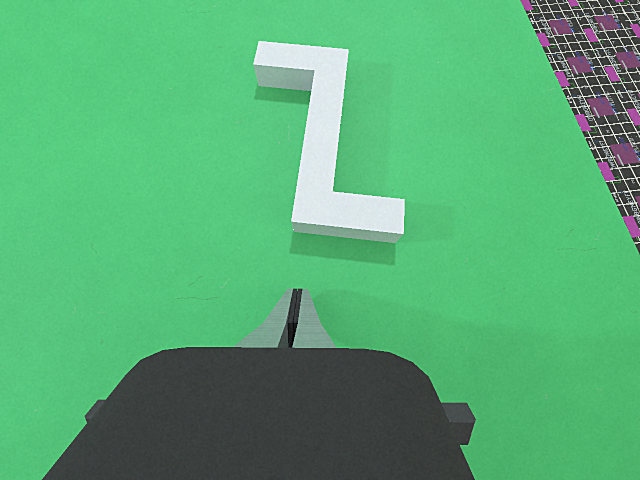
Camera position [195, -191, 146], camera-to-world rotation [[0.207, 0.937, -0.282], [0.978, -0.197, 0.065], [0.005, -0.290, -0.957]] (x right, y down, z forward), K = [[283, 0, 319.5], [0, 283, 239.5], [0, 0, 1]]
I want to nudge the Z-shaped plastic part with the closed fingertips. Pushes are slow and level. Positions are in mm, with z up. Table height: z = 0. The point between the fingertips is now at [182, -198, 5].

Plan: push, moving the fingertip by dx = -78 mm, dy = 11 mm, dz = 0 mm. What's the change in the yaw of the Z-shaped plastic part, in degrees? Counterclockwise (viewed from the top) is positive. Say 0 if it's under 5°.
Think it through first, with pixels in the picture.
The push goes from [298, 301] to [291, 160].
In the picture, it goes mostly up.
The center of mass is at [322, 135].
The push's line passes left of the center of mass.
Pushing up, left of the center of mass, turns it clockwise.
Answer: -10

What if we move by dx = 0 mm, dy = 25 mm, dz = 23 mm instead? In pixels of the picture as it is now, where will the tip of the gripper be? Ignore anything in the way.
[352, 284]

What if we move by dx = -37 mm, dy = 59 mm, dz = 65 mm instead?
[445, 127]
